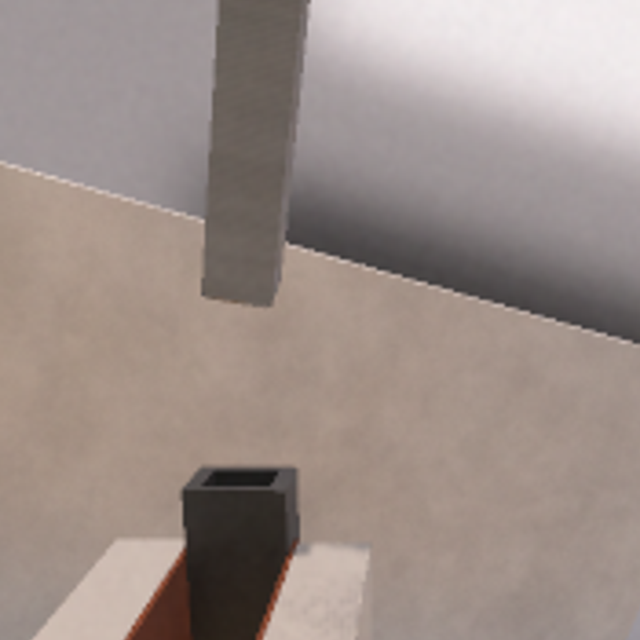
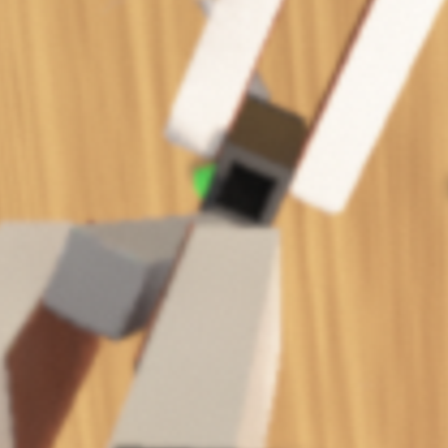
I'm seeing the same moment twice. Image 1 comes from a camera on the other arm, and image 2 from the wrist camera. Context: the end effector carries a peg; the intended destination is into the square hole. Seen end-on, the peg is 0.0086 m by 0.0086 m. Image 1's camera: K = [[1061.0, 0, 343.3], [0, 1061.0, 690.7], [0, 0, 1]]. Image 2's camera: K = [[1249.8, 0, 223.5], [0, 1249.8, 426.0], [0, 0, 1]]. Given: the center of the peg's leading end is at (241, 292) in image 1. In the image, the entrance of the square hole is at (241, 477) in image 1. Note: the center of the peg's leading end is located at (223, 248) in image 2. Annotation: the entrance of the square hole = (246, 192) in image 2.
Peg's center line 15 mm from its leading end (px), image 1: (252, 164)
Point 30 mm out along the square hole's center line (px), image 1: (230, 229)
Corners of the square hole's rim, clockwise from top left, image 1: (214, 469), (279, 470), (270, 486), (201, 485)
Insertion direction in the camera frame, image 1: [0.00, 0.91, 0.42]
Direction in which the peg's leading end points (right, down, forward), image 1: [-0.14, 0.76, 0.63]
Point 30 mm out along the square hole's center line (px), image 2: (228, 251)
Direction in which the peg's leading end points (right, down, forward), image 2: [0.16, -0.18, 0.97]
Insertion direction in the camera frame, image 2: [0.11, -0.46, 0.88]
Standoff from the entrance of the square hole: 23 mm
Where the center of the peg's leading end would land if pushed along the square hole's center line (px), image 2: (237, 204)
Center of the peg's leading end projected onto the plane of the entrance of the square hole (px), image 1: (248, 473)

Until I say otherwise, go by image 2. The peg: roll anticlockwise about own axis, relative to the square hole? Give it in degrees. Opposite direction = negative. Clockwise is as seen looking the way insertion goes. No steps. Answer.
1

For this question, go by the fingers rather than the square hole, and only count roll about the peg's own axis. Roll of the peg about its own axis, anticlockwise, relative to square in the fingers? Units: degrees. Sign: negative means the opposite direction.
-23

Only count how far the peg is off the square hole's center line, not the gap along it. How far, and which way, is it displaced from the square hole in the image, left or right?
1 mm left

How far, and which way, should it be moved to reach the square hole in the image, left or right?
1 mm right

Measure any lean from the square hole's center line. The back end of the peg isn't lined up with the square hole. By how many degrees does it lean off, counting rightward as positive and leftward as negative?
-8°

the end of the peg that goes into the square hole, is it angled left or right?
right

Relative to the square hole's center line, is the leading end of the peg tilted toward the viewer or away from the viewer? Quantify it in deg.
15 degrees away

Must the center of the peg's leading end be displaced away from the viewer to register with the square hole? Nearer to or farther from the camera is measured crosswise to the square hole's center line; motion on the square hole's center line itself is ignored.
No

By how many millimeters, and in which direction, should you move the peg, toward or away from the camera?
3 mm toward the camera

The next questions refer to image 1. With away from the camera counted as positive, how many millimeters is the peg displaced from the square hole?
3 mm

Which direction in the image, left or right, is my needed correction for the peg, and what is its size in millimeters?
Left, 1 mm
